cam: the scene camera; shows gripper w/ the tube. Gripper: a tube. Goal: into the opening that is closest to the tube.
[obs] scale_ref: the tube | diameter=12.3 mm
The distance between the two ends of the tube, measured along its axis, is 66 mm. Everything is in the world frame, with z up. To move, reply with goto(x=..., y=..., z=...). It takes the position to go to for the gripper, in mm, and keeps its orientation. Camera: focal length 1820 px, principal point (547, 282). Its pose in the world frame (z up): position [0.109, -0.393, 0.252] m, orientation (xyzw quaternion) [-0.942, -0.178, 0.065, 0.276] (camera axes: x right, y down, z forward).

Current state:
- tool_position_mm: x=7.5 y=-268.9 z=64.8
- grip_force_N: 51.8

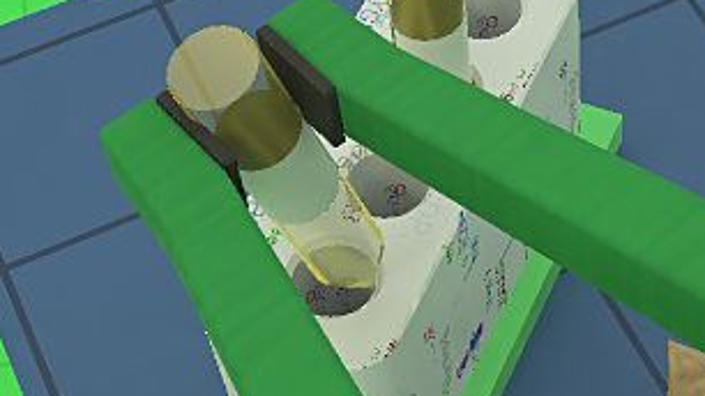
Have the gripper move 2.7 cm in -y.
goto(x=7.5, y=-295.9, z=64.8)
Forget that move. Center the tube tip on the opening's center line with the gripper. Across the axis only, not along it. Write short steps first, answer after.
Now at x=7.5 y=-268.9 z=64.8
Move by x=-5.4 y=-1.1 z=0.0
x: 7.5 - 5.4 = 2.1
y: -268.9 - 1.1 = -270.0
z: 64.8 + 0.0 = 64.8
So: goto(x=2.1, y=-270.0, z=64.8)
